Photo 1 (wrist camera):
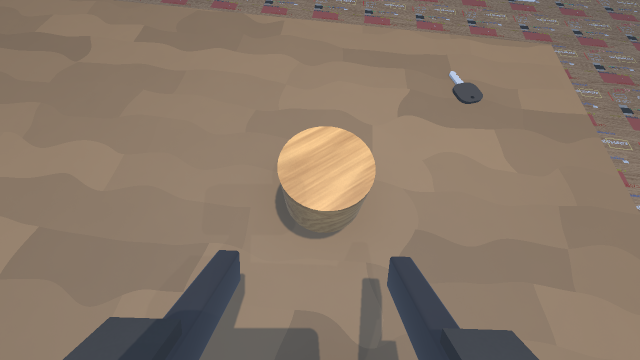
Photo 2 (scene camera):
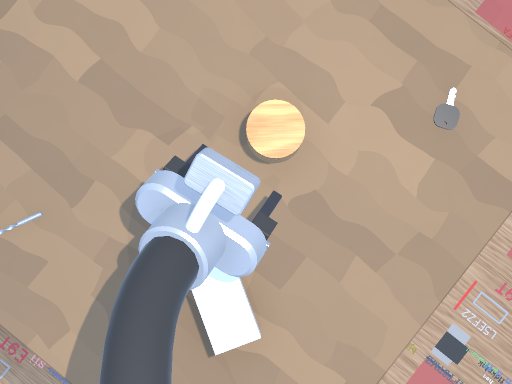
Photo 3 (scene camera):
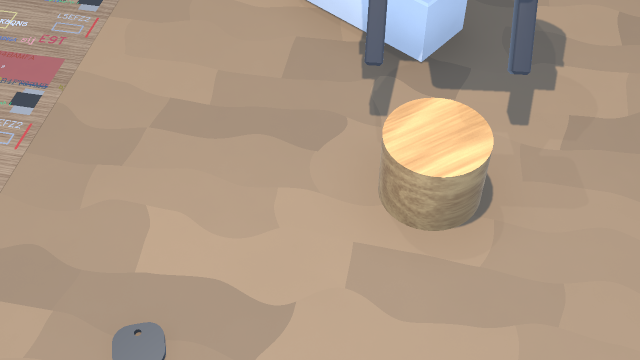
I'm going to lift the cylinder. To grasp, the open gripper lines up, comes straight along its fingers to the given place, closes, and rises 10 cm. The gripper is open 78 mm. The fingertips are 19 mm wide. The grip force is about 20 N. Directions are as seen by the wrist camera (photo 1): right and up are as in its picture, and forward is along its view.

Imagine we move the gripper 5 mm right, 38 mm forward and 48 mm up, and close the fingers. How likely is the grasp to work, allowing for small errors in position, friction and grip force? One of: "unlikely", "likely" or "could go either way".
likely

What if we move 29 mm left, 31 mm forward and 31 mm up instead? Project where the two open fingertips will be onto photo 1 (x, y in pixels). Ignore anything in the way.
[213, 201] and [330, 205]

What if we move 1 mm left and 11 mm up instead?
[239, 245] and [385, 250]
